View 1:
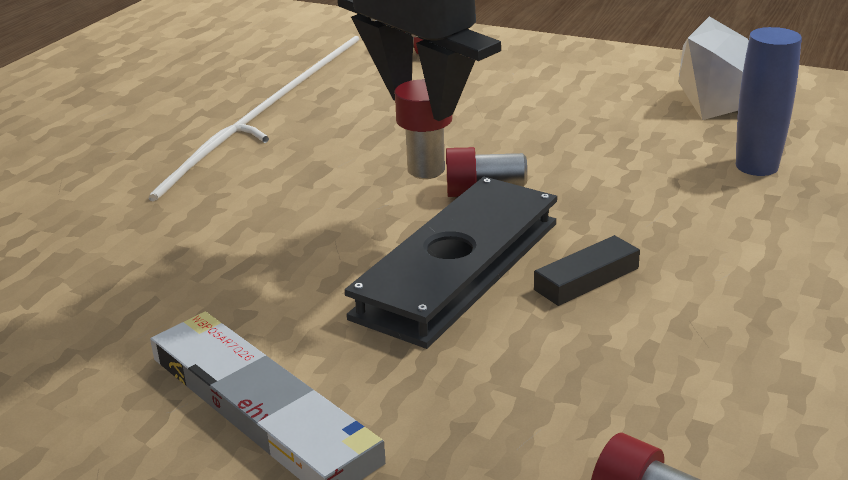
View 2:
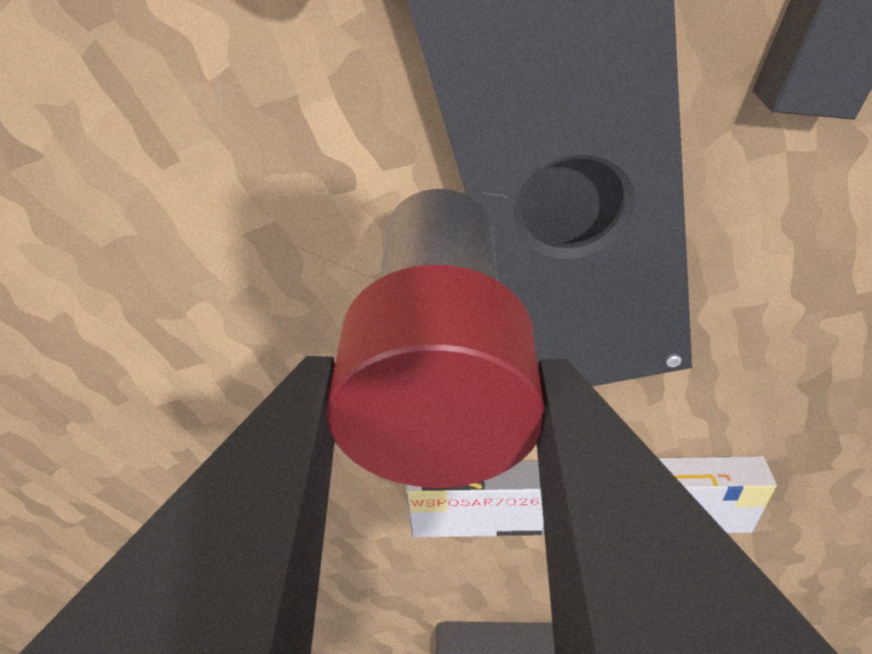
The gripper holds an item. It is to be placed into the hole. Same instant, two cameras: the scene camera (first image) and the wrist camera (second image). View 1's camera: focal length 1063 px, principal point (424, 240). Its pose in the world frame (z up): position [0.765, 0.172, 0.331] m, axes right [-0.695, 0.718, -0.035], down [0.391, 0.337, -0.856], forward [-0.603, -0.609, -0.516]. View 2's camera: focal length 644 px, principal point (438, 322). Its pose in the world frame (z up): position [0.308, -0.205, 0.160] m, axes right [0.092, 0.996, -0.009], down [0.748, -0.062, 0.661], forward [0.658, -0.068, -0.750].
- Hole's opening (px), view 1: (449, 245)
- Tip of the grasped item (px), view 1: (426, 172)
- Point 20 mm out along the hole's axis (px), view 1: (448, 214)
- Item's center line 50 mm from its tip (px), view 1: (423, 91)
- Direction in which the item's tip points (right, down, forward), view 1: [0.04, 0.86, 0.51]
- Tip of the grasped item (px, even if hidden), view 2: (439, 230)
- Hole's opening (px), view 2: (574, 210)
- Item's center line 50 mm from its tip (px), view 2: (435, 421)
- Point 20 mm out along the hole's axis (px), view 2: (587, 256)
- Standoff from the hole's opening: 28.9 mm
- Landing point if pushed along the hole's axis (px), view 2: (440, 163)
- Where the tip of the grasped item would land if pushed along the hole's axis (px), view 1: (427, 215)
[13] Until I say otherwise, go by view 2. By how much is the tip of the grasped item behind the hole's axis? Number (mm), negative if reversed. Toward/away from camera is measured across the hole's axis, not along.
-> -19.1
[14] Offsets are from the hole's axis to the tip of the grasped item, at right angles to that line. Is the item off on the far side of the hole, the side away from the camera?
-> No
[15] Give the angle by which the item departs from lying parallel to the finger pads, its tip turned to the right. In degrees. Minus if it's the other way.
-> 0
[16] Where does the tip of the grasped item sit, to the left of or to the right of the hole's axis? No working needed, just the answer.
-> Left
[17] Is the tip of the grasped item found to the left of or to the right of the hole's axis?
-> Left
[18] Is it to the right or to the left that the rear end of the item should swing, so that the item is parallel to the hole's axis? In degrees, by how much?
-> 0°
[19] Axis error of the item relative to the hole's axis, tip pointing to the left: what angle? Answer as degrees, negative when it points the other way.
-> 0
